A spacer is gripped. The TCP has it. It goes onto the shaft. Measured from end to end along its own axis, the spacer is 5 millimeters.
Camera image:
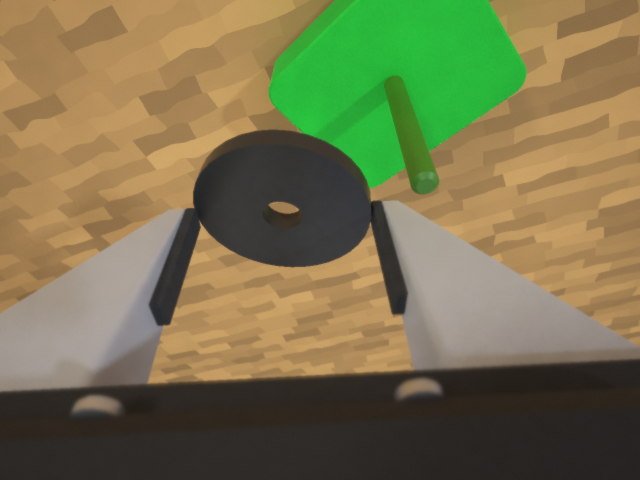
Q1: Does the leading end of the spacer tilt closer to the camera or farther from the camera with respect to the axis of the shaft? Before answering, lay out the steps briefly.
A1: Leading end at [285, 200]
10 mm back along its center line: [279, 232]
If it were straight, that would be at [281, 228]
The difference has a component of 3.5 px farther from the camera
At about 3.38 px/mm, that's 3.5 / 3.38 = 1.0 mm
Its rear end leans asin(1.0 / 10) = 6° that way, so its leading end points closer to the camera
So: closer
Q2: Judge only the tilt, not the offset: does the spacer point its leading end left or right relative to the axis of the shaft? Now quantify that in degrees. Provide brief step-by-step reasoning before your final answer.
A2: Leading end at [285, 200]
10 mm back along its center line: [279, 232]
If it were straight, that would be at [281, 228]
The difference has a component of 3.4 px left
At about 4.42 px/mm, that's 3.4 / 4.42 = 0.8 mm
Its rear end leans asin(0.8 / 10) = 5° that way, so its leading end points right
So: 5° right
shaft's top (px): [425, 186]
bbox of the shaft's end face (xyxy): [416, 178, 435, 193]
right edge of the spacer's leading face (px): [370, 195]
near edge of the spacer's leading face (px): [263, 129]
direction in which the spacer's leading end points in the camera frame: [0.06, -0.76, 0.65]
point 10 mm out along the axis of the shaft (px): [434, 212]
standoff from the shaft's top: 4.7 mm
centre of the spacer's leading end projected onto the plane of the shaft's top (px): [286, 188]
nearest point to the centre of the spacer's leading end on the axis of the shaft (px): [429, 198]
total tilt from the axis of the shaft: 7°
